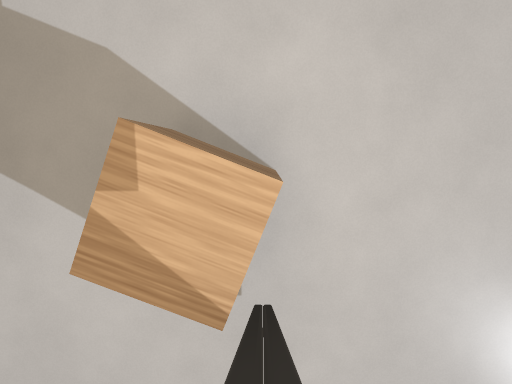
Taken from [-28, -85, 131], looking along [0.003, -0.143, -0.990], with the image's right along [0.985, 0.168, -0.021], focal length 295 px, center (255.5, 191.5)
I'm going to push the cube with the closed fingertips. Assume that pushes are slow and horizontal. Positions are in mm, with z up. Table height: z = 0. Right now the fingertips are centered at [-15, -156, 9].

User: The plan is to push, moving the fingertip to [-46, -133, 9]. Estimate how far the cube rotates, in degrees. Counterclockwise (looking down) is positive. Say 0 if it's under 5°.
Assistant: -16
